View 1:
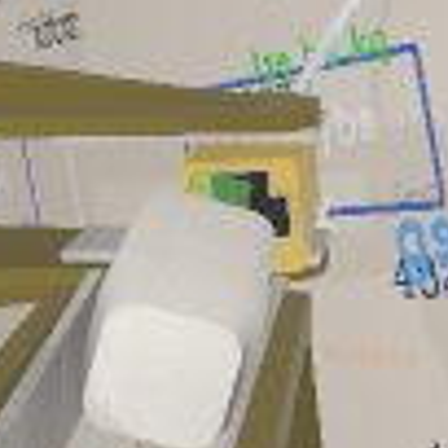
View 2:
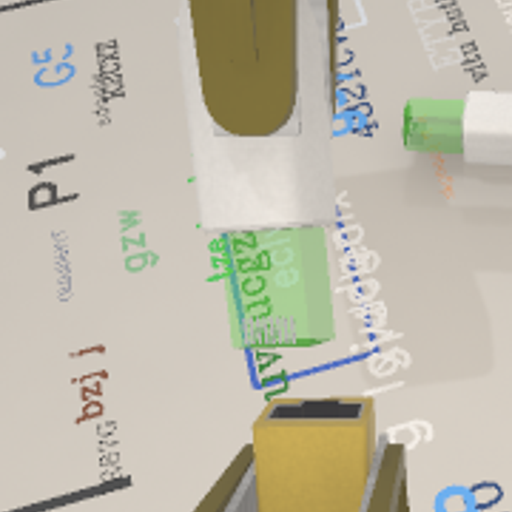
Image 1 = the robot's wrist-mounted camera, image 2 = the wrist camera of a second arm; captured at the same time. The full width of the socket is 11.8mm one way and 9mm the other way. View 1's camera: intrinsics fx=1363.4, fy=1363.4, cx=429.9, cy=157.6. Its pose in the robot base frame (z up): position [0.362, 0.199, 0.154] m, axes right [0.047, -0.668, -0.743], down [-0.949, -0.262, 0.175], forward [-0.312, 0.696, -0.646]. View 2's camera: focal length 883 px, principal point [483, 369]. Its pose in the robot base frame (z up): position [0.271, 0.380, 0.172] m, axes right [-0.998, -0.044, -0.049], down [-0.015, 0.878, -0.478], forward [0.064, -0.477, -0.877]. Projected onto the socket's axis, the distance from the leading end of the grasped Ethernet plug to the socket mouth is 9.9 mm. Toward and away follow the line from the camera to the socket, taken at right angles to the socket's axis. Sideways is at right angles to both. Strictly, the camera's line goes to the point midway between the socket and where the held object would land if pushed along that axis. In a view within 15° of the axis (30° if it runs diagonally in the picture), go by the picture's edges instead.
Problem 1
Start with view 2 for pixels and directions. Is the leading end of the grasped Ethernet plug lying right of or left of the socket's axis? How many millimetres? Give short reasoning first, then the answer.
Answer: Leading end at [284, 344], socket at [316, 411]
Gap along the axis ≈ 9.9 mm
Pushed straight in, it lands at [288, 416]
Its miss has a component of 28.0 px left
Scale that way ≈ 7.52 px/mm
Offset = 28.0 / 7.52 = 3.7 mm
Final answer: Left, 3.7 mm
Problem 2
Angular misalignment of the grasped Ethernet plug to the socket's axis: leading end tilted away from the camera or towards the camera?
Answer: Towards
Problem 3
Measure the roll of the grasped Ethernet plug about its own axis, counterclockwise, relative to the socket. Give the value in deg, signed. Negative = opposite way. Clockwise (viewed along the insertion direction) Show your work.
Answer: Across its leading end, its midline runs from [246, 345] to [323, 343]
Matched to the socket, that would run from [240, 347] to [328, 340]
So it's rolled about 21° clockwise
Final answer: -21
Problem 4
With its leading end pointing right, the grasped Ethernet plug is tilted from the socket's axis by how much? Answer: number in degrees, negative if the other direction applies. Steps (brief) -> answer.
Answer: Leading end at [284, 344]
20 mm back along its center line: [267, 190]
If it were straight, that would be at [276, 189]
The difference has a component of 8.8 px left
At about 8.06 px/mm, that's 8.8 / 8.06 = 1.1 mm
Its tail end leans asin(1.1 / 20) = 3° that way, so its leading end points right
Final answer: 3
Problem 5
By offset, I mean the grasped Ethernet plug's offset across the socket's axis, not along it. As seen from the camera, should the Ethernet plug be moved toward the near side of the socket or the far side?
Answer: far
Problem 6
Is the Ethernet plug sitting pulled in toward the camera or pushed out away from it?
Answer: Pulled in toward the camera, 1.5 mm.
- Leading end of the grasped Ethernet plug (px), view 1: [211, 221]
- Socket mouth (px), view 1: [243, 218]
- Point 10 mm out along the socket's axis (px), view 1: [232, 248]
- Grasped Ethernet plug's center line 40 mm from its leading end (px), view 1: [170, 353]
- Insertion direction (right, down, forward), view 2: [0.00, 0.97, 0.24]
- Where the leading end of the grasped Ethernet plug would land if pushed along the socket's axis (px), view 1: [223, 192]
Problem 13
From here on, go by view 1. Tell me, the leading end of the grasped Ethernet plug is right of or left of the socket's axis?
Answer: Left
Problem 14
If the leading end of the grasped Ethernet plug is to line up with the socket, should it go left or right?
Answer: Right
